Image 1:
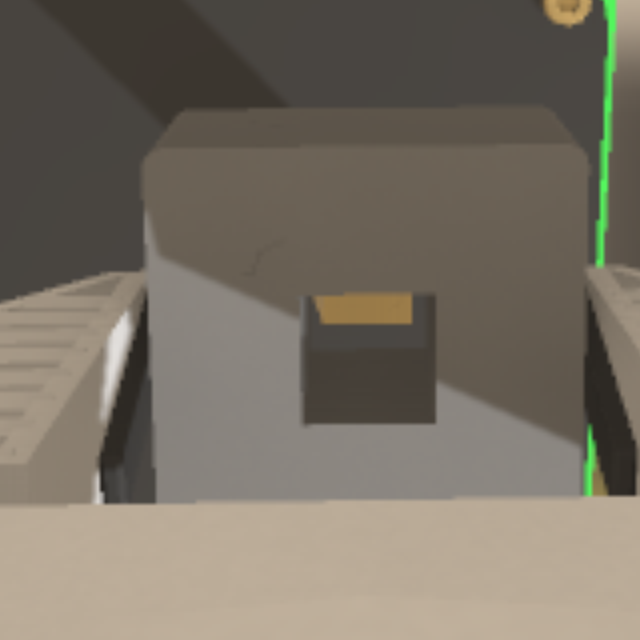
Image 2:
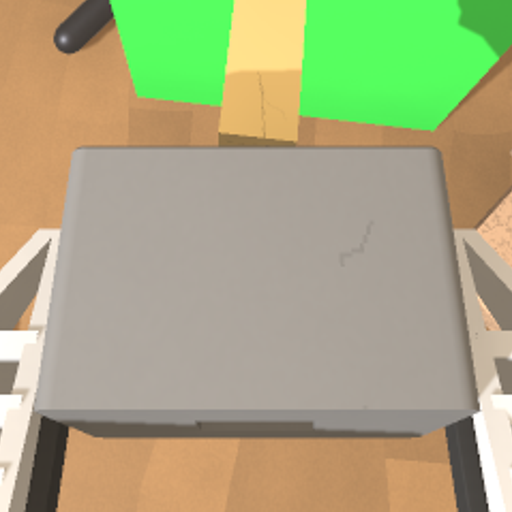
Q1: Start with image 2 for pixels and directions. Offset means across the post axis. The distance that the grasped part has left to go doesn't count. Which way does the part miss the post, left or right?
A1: right
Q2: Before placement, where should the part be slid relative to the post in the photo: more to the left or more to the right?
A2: It should be slid more to the left.
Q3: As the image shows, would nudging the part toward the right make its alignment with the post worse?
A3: Yes
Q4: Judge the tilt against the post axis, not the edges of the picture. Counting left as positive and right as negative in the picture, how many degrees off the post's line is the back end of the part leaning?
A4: -6°
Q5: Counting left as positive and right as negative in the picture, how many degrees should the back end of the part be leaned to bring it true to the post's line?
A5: 6°
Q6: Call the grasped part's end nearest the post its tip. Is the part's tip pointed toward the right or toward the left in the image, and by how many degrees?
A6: Toward the left, 6°
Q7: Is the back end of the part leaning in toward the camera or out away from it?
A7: toward
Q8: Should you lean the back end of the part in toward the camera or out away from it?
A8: away
